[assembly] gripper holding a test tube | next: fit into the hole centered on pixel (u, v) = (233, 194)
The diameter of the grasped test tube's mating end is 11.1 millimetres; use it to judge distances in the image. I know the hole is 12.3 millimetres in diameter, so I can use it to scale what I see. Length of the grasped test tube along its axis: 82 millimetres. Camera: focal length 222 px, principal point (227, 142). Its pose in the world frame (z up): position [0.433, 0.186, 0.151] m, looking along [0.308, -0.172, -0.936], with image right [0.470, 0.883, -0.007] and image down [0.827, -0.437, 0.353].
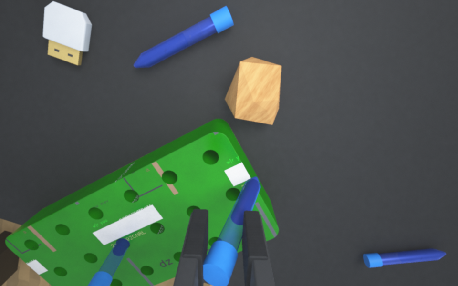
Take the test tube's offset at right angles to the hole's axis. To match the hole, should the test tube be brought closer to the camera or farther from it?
Farther

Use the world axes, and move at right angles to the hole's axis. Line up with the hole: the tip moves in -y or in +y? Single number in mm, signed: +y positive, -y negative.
-22.8

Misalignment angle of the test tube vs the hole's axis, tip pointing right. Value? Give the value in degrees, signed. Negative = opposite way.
+19

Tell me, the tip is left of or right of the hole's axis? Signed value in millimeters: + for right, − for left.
+18.7

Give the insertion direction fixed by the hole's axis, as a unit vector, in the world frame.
[0.00, 0.00, -1.00]

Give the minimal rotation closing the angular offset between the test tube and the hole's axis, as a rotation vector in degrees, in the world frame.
[-18, 7, 0]

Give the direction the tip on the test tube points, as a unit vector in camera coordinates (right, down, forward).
[0.33, -0.37, 0.87]

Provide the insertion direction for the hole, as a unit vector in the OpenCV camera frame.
[0.01, -0.35, 0.94]

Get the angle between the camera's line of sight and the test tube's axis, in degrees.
33°

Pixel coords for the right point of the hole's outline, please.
(240, 193)

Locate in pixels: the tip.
(255, 178)

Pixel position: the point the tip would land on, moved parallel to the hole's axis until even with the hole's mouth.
(255, 175)

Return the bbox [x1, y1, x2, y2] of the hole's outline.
[225, 187, 241, 200]
